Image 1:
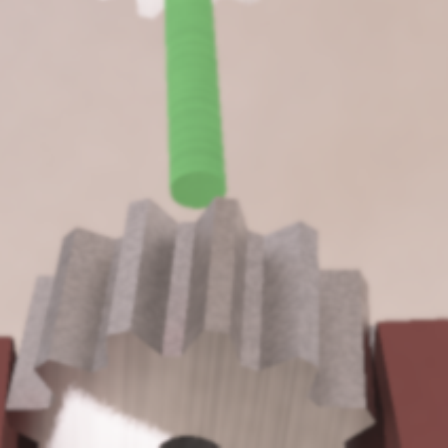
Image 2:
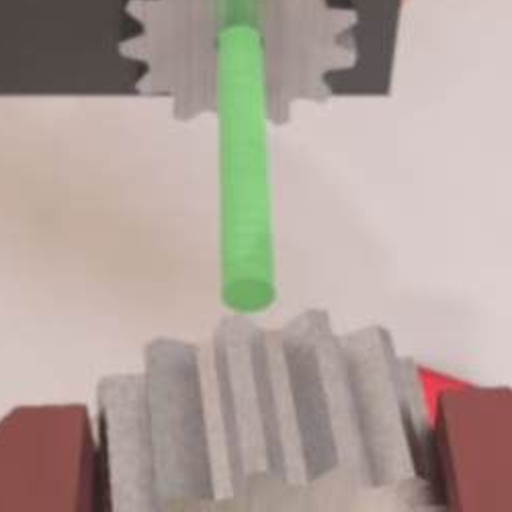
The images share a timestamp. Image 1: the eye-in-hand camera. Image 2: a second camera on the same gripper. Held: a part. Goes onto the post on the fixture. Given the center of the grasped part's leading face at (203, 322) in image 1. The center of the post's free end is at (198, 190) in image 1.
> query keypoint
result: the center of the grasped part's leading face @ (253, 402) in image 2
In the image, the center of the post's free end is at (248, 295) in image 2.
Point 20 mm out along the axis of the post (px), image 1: (207, 377)
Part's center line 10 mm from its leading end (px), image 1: (194, 419)
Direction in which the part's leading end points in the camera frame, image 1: [0.10, -0.53, 0.84]
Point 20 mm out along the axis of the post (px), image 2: (254, 473)
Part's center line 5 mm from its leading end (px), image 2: (261, 453)
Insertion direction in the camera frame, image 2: [-0.02, -0.61, 0.79]
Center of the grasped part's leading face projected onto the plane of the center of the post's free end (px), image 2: (248, 285)
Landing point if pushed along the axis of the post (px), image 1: (197, 200)
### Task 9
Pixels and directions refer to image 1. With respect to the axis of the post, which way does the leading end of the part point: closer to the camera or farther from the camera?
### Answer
Farther
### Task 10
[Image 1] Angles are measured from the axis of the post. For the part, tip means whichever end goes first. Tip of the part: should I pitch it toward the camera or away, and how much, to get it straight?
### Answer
Toward, 6.9°
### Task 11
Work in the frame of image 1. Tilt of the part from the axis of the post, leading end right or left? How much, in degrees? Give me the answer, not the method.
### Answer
Right, 6.3 degrees
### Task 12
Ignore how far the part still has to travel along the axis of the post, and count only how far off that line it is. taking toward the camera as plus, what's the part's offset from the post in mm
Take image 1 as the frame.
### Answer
-1.5 mm
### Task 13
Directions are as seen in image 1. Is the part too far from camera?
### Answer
Yes
